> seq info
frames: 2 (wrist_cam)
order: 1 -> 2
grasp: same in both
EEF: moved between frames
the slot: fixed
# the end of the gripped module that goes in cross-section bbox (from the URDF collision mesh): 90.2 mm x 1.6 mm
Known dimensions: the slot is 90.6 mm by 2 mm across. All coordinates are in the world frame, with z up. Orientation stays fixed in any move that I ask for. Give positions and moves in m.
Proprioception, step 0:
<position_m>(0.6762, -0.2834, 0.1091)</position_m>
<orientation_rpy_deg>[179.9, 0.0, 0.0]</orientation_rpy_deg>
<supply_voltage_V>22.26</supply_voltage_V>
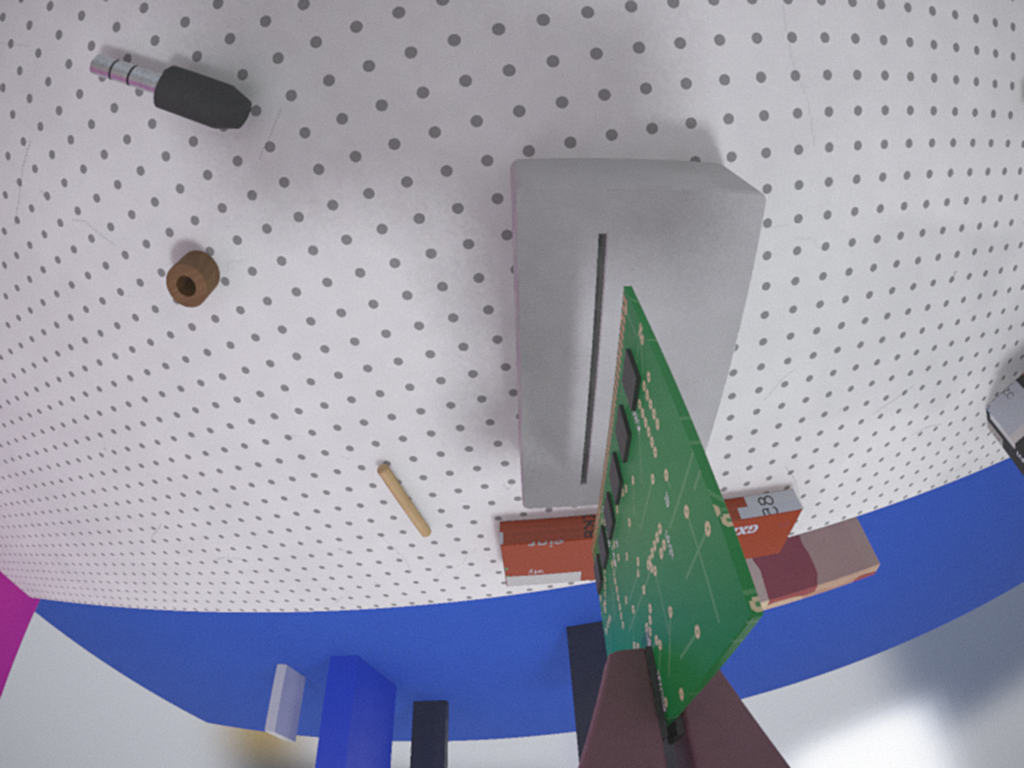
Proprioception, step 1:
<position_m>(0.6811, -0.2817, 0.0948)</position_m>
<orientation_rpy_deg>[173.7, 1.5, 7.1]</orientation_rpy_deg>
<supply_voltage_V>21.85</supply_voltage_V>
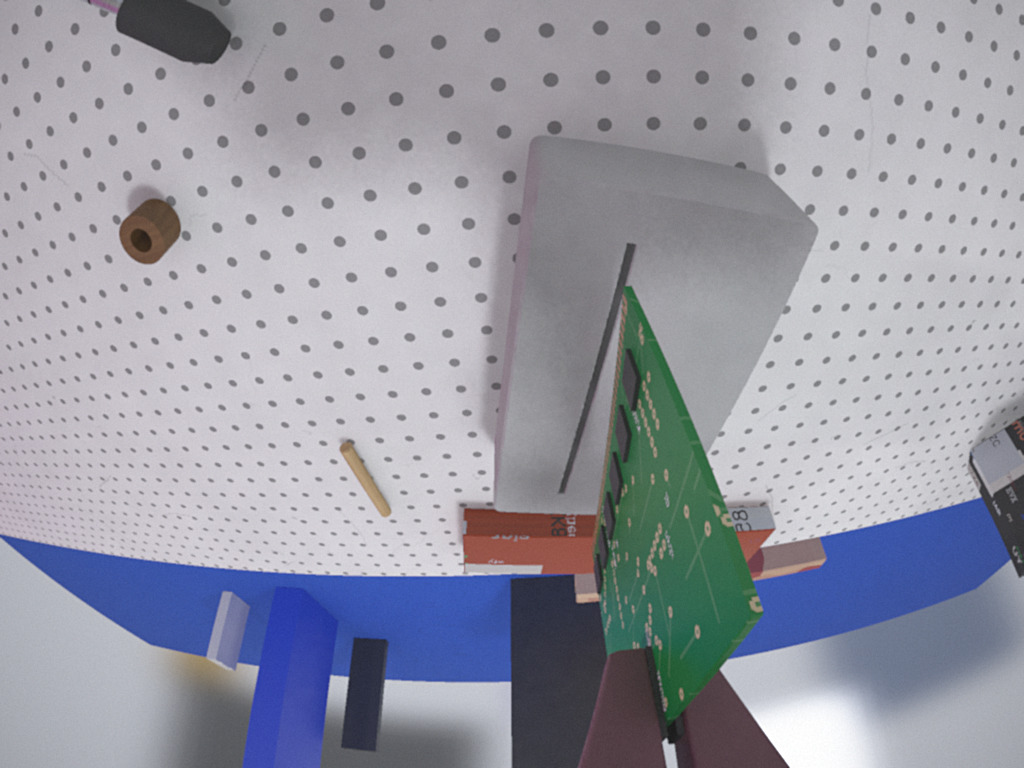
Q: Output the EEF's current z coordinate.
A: 0.0948

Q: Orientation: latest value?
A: [173.7, 1.5, 7.1]
